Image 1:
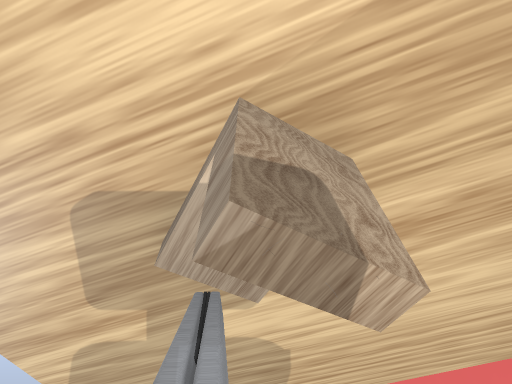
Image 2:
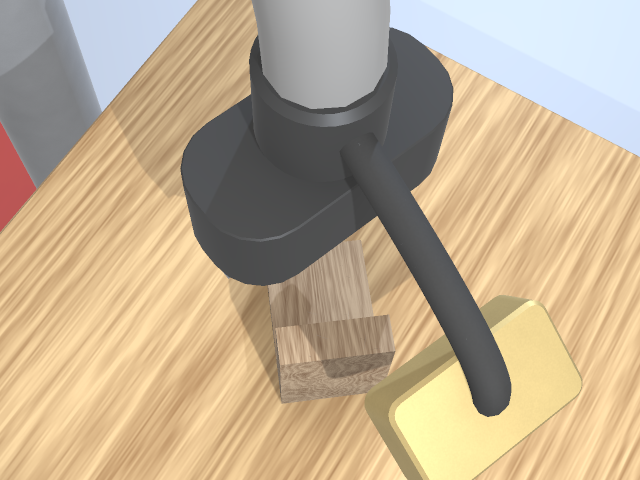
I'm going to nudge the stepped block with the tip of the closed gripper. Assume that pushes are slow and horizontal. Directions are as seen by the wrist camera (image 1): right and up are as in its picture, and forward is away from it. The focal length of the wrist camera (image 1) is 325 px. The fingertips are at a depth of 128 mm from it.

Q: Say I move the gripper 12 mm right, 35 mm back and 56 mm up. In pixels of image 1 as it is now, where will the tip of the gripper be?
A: (233, 152)

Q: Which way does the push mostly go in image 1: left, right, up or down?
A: up

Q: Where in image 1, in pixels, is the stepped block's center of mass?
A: (267, 212)

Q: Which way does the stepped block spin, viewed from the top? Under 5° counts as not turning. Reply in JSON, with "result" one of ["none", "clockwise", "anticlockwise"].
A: {"result": "clockwise"}

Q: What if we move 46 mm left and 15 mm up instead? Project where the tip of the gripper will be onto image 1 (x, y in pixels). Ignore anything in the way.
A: (92, 264)

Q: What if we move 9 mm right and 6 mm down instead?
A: (231, 319)

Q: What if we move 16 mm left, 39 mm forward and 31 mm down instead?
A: (188, 336)

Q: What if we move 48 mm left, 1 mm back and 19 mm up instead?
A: (85, 256)

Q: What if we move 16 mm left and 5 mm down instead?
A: (169, 316)
